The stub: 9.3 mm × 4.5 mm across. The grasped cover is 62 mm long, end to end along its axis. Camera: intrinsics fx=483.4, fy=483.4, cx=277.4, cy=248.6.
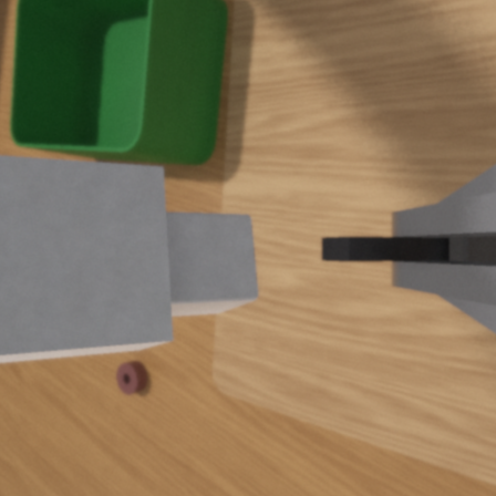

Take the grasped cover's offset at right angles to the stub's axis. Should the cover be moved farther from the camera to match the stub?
Yes

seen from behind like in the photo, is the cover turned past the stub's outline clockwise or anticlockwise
anticlockwise

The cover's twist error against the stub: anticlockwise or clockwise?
The twist error is anticlockwise.

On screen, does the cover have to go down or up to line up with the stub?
Up
